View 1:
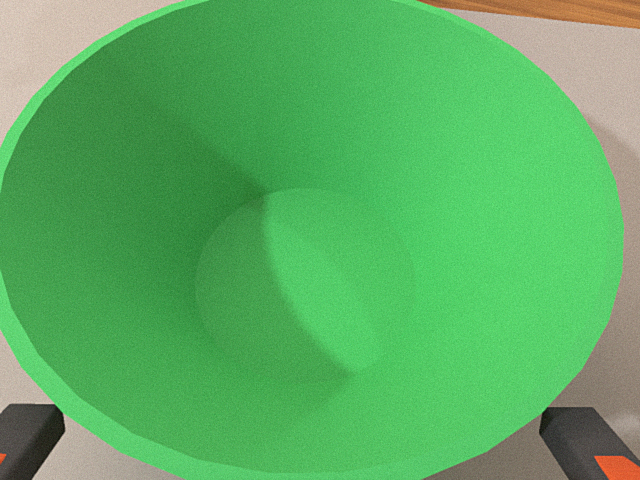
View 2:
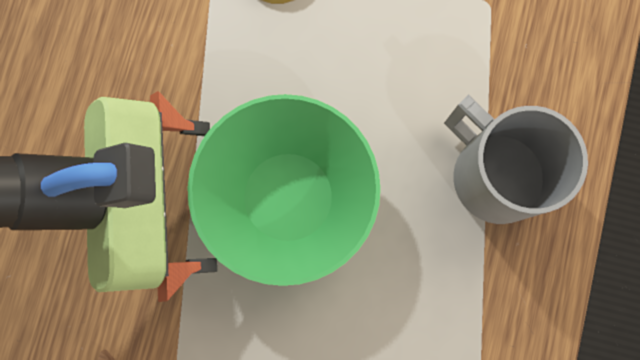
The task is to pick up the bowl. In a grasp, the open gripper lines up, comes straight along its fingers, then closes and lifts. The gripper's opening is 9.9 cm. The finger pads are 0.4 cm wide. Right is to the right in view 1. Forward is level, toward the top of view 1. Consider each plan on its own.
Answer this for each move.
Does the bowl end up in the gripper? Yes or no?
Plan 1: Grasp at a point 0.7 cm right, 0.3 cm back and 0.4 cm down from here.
No
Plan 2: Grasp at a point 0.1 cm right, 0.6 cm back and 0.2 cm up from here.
No
